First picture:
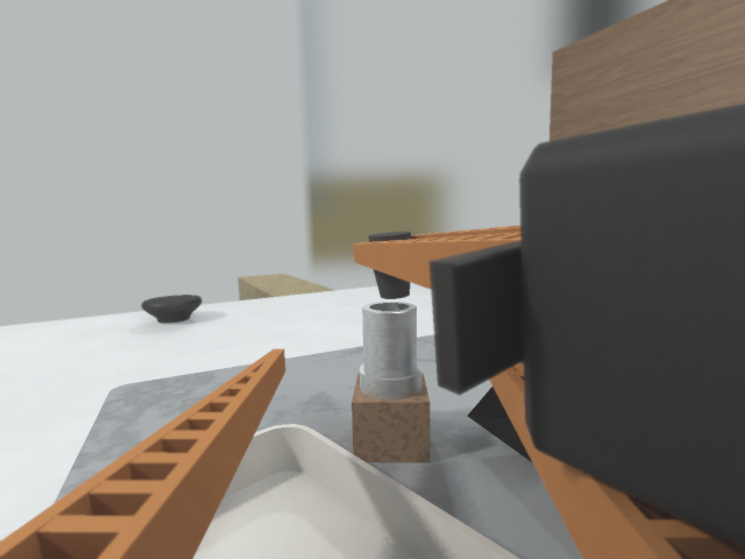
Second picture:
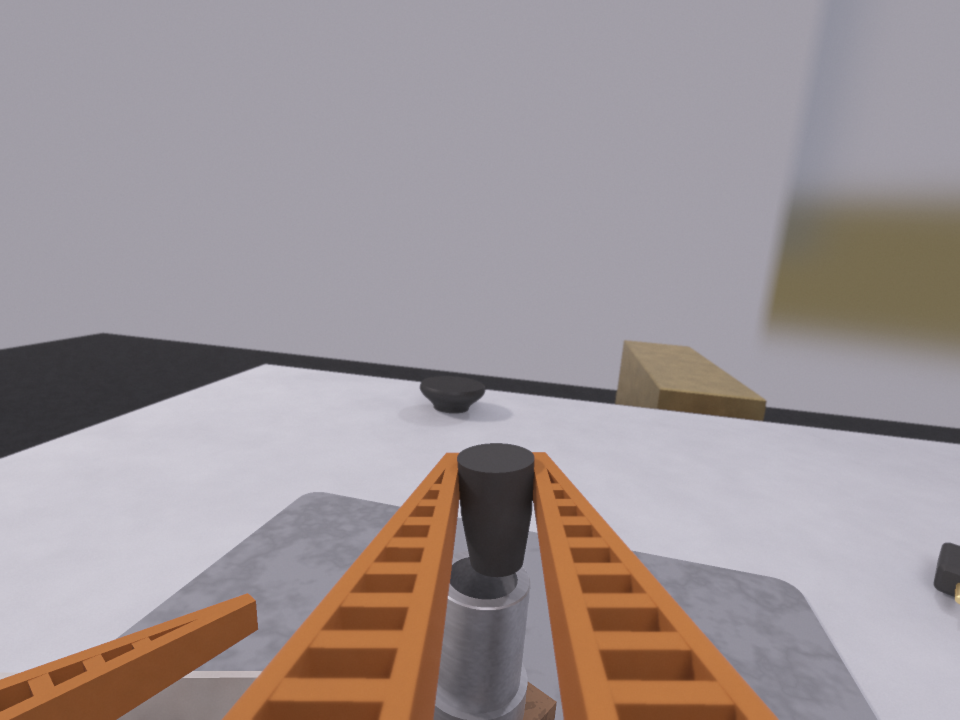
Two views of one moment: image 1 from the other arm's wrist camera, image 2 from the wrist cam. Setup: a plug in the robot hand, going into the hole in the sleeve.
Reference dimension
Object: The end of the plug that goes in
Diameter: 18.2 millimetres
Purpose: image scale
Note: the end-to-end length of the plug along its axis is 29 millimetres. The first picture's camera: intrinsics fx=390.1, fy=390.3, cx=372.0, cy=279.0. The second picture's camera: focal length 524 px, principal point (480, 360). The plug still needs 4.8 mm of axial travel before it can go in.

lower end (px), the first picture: (394, 295)
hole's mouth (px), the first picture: (389, 306)
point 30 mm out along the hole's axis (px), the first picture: (388, 241)
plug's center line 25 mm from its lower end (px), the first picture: (390, 242)
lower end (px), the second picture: (496, 561)
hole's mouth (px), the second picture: (482, 576)
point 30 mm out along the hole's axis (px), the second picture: (492, 469)
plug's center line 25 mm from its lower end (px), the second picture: (495, 470)
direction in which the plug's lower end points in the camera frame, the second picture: [0.02, 0.98, 0.20]
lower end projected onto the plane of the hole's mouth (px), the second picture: (495, 577)
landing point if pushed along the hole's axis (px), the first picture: (395, 305)
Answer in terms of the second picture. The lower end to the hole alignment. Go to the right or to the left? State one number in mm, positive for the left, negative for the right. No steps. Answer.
3
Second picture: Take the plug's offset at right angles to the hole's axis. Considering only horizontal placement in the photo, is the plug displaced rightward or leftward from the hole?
It's displaced rightward.
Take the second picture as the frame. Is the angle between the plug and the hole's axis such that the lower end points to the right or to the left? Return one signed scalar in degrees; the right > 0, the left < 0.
5.3
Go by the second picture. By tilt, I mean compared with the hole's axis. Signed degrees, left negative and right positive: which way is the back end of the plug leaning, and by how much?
-5.3°
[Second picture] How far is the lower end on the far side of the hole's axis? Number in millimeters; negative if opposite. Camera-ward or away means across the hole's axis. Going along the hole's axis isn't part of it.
0
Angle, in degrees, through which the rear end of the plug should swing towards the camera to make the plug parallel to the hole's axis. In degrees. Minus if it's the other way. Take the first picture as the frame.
-3.4
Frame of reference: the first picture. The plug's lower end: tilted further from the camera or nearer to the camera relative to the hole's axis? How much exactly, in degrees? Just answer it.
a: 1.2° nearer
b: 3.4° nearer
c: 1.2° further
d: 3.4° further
d
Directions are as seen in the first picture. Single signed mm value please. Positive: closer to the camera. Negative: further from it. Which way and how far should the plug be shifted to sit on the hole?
2
